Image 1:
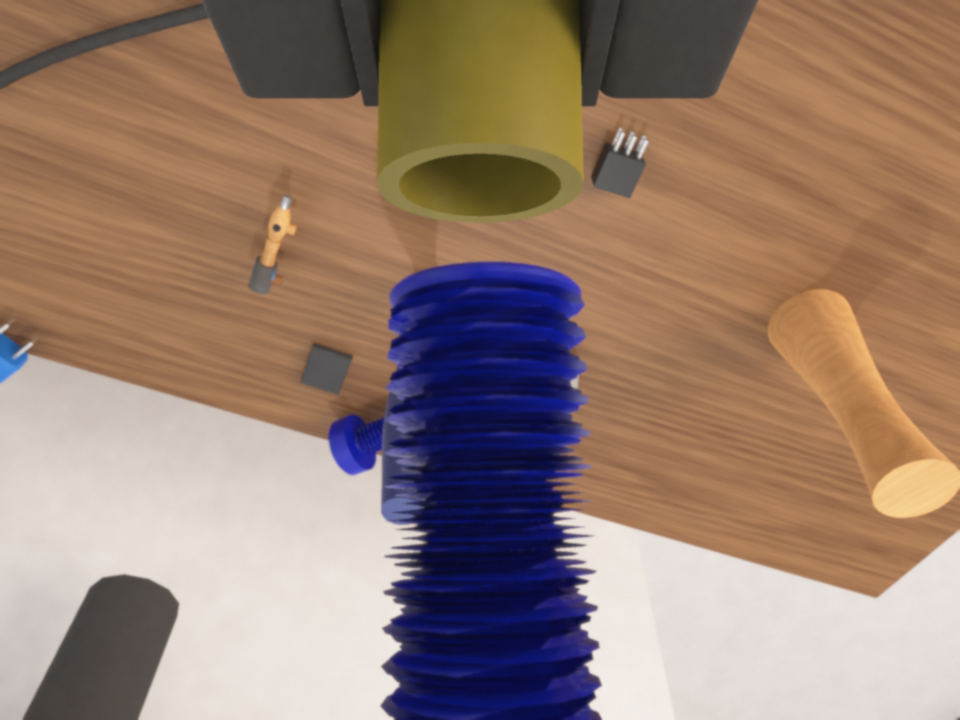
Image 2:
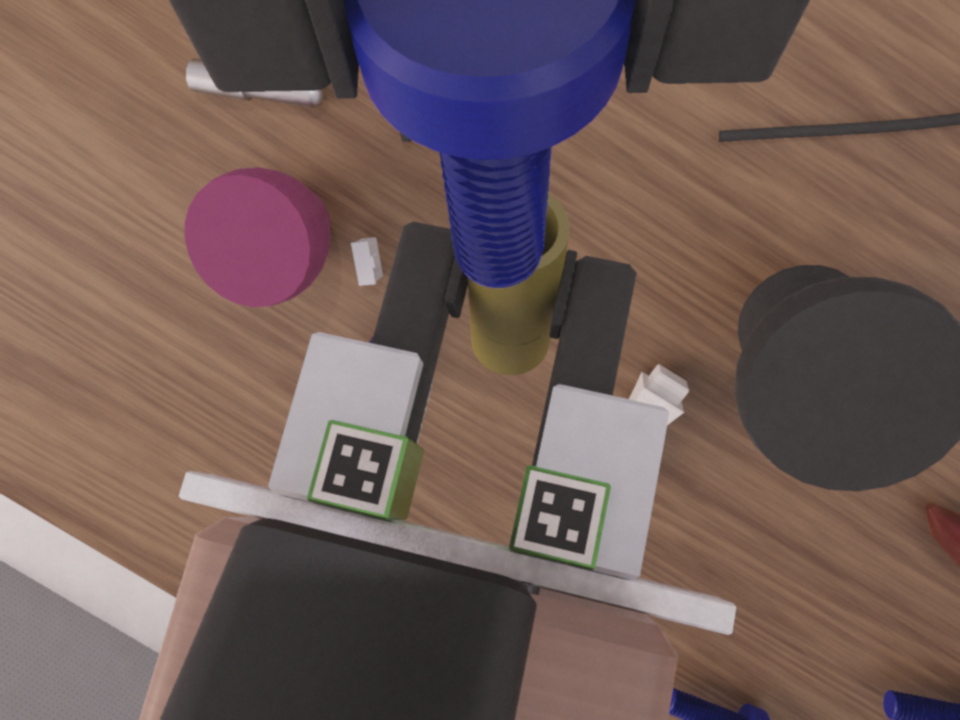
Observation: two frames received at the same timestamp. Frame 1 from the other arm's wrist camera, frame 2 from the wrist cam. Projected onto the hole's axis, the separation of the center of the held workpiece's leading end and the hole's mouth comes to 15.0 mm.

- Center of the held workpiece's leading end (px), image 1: (485, 292)
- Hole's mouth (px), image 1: (479, 188)
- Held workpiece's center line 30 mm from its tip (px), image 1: (491, 690)
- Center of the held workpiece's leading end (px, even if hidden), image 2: (498, 250)
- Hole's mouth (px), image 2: (517, 227)
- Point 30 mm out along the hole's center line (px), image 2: (523, 125)
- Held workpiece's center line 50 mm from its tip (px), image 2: (491, 35)
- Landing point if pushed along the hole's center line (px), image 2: (498, 290)
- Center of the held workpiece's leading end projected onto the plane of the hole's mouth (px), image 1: (485, 118)
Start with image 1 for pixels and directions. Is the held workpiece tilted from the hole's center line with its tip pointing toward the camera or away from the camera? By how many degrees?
Away, 4°
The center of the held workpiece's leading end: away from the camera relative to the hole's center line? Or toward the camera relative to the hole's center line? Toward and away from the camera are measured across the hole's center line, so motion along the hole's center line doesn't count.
Toward
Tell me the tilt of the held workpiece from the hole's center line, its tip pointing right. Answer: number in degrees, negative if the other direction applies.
-1
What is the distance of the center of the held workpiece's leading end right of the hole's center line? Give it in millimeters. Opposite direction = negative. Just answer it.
0
